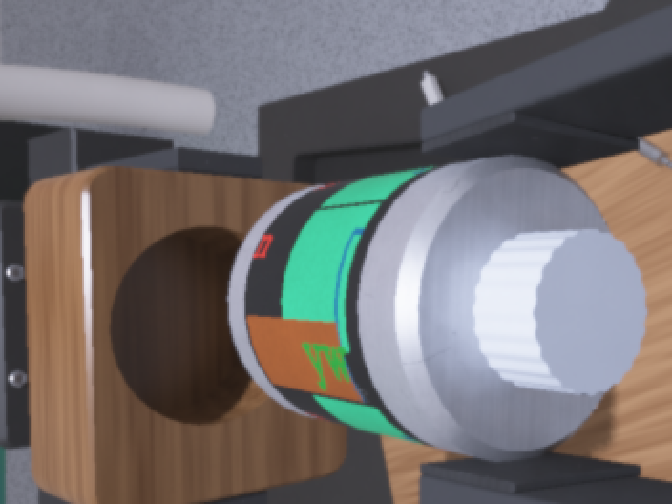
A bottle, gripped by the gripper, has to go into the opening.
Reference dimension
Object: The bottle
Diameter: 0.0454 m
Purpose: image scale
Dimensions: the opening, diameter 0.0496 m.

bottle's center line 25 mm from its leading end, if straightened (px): [422, 304]
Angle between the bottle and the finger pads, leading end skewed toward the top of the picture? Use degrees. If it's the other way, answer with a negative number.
3
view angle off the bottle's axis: 30°
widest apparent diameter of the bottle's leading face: 211 px
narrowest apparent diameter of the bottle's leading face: 187 px
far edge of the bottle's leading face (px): [423, 308]
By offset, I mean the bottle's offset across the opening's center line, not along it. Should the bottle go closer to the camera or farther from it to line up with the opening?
Farther
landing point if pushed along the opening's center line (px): [189, 297]
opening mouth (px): [213, 325]
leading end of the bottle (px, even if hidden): [337, 302]
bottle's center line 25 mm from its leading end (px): [411, 305]
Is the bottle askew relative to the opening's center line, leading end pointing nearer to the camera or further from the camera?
further
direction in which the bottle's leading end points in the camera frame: [-0.68, -0.03, 0.73]
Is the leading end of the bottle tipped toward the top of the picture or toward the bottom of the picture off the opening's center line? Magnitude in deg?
0°
